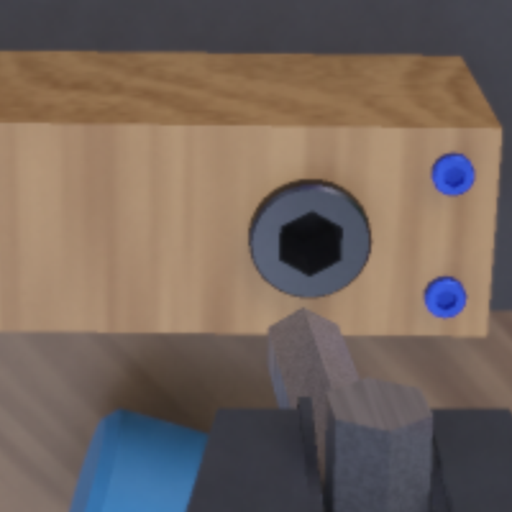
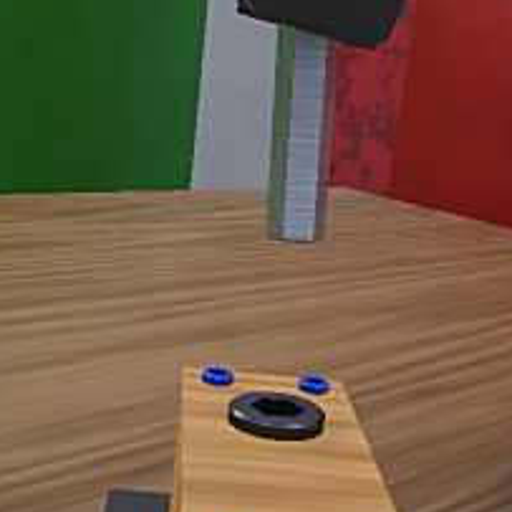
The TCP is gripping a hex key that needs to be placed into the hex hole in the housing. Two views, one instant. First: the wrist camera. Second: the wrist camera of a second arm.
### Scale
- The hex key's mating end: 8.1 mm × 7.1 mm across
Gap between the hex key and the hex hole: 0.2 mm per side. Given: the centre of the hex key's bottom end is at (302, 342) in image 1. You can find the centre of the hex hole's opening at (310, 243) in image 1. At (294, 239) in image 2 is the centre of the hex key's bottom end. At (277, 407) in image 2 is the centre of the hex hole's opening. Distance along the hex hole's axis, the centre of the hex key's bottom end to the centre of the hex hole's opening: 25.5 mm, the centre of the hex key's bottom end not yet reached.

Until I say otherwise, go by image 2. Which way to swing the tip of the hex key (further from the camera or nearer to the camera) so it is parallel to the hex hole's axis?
Further
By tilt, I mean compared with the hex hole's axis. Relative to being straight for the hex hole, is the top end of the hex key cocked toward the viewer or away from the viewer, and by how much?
Away from the viewer, 4°
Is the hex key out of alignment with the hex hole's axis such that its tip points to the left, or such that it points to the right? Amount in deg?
Right, 3 degrees
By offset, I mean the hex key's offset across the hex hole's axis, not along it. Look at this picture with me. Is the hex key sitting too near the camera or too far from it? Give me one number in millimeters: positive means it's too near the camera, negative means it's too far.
+3 mm
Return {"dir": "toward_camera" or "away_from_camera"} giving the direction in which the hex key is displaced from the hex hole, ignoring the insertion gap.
{"dir": "toward_camera"}
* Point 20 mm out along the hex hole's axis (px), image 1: (324, 325)
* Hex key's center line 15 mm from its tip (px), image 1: (326, 416)
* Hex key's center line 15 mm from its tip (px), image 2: (302, 127)
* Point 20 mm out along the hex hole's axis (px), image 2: (294, 275)
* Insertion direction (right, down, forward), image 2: [-0.13, 0.94, 0.31]
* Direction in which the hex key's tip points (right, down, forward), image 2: [-0.07, 0.97, 0.25]
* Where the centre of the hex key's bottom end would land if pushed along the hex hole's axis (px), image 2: (272, 413)
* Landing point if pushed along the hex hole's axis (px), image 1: (287, 236)
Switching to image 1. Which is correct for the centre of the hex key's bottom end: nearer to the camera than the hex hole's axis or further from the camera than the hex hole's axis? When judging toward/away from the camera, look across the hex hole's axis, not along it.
Nearer
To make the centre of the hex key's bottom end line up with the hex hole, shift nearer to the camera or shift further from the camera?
Further
